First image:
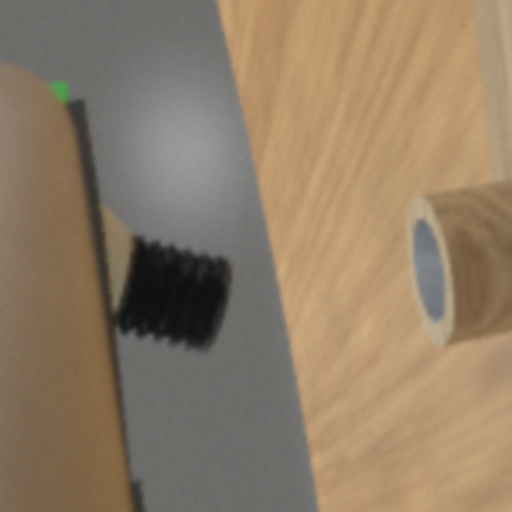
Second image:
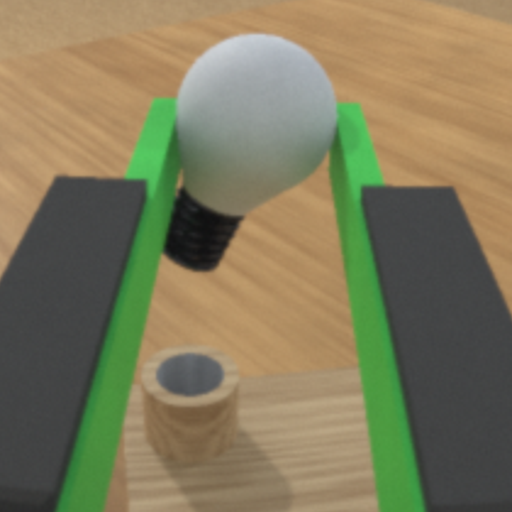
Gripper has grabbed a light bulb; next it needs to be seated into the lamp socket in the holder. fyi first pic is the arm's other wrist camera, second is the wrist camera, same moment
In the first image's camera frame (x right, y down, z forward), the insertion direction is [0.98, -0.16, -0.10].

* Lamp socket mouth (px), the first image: (428, 271)
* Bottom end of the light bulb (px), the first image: (215, 306)
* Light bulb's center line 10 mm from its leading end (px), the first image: (157, 291)
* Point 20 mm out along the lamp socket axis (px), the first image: (313, 291)
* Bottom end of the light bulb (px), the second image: (186, 251)
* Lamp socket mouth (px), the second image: (190, 374)
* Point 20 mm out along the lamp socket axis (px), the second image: (189, 312)
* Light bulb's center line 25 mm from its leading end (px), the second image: (231, 164)
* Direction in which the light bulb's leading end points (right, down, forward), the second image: [-0.42, 0.86, 0.30]
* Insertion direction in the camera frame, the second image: [0.00, 0.94, 0.35]
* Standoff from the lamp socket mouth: 36.1 mm
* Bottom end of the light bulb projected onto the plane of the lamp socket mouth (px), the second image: (187, 368)
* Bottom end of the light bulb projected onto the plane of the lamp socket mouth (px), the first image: (424, 270)

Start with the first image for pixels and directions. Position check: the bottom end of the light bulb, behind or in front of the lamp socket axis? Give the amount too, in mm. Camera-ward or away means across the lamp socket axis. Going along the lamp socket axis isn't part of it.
2.2 mm behind

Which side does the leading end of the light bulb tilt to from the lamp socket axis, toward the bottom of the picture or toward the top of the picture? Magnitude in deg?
22.5° down

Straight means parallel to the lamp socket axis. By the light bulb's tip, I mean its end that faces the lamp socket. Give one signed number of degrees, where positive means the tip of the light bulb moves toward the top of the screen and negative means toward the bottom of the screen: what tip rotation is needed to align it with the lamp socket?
22.5

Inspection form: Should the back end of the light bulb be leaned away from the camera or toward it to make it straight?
The back end should be leaned 9.5° away from the camera.

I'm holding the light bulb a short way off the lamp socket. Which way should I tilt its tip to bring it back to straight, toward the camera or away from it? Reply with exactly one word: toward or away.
toward
